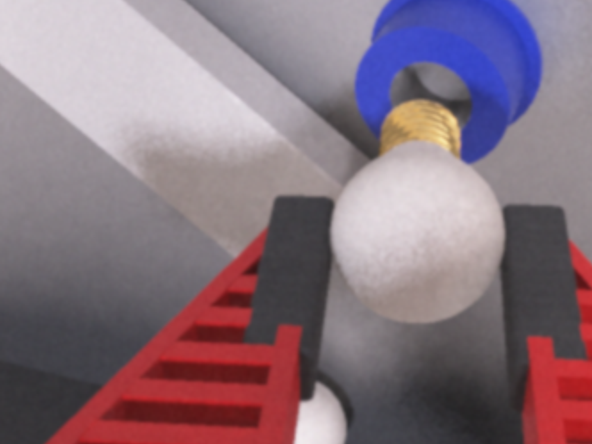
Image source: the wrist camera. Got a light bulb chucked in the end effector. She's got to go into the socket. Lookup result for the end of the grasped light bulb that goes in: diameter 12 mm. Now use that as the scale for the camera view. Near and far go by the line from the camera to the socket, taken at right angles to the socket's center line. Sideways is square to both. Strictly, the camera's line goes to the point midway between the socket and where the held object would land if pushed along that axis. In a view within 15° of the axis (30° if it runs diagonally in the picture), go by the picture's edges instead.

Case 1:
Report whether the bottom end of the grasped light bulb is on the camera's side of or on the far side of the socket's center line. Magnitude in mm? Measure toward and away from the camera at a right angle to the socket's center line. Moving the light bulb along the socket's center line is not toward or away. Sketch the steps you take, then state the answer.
Leading end at (420, 132), socket at (430, 100)
Gap along the axis ≈ 7.9 mm
Pushed straight in, it lands at (435, 106)
Its miss has a component of 2.3 px away from the camera
Scale that way ≈ 5.3 px/mm
Offset = 2.3 / 5.3 = 0.4 mm
Final answer: 0.4 mm to the far side
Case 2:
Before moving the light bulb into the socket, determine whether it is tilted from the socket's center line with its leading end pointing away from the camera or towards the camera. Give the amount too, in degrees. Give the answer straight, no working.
8° away
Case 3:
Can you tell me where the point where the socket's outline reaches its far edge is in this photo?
(412, 130)
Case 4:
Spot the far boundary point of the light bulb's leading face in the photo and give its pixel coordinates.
(404, 161)
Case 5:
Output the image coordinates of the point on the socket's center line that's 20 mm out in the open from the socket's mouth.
(388, 169)
